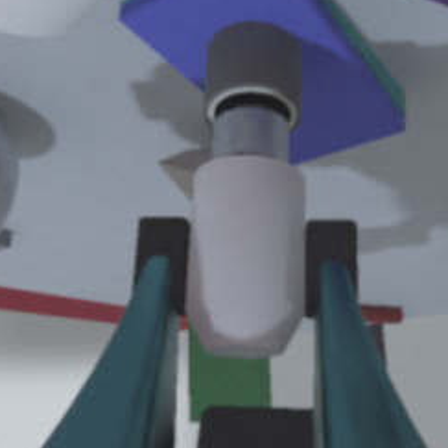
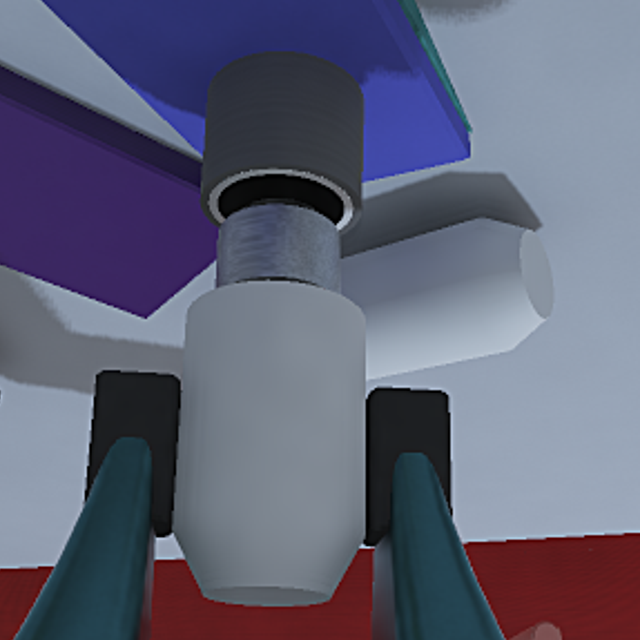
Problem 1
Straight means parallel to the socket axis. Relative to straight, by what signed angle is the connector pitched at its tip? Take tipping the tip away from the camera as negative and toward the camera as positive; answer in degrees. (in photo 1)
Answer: +3°
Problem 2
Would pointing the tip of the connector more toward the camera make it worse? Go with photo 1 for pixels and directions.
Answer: Yes
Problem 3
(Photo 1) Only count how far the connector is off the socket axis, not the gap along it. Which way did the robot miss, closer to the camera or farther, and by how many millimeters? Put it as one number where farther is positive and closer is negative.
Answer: -0.9 mm
